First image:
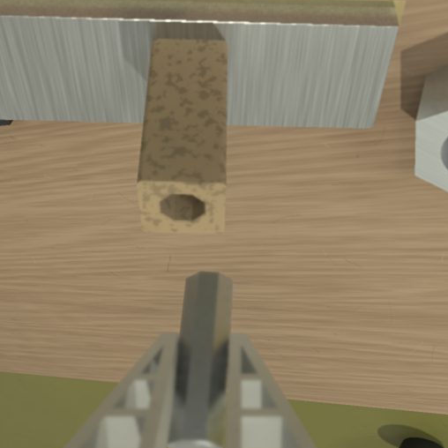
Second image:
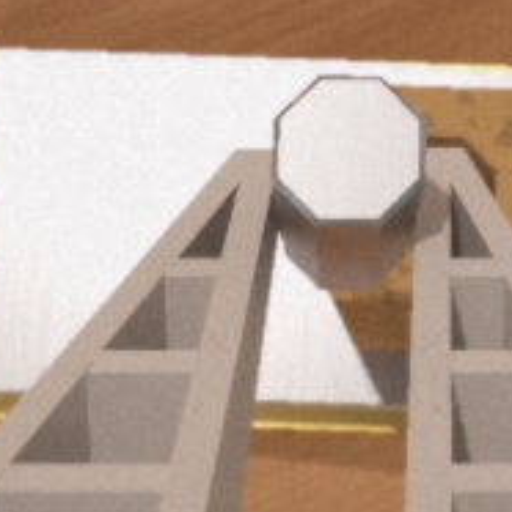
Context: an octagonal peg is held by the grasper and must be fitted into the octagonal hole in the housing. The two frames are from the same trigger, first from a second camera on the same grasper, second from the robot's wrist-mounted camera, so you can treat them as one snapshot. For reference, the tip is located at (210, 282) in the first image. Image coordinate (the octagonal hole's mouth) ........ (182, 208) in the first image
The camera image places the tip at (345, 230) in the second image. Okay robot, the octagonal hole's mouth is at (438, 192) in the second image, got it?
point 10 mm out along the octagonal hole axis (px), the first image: (180, 243)
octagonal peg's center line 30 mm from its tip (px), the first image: (197, 419)
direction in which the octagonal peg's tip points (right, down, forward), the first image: [0.05, -0.80, 0.60]
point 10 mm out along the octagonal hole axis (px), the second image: (438, 173)
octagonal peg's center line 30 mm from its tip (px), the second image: (348, 165)
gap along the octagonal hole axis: 25.0 mm
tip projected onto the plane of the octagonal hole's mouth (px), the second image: (358, 270)
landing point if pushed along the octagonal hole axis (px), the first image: (212, 190)
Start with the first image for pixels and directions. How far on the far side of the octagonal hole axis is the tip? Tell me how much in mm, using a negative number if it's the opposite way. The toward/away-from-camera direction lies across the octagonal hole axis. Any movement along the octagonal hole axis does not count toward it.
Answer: -7.8
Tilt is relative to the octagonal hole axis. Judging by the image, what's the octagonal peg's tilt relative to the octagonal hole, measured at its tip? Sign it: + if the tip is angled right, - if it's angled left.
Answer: 3°
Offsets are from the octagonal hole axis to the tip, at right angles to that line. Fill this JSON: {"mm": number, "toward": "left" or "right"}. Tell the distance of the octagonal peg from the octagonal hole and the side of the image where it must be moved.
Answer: {"mm": 6.9, "toward": "left"}
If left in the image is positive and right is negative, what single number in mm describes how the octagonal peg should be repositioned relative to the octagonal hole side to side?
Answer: +6.9 mm
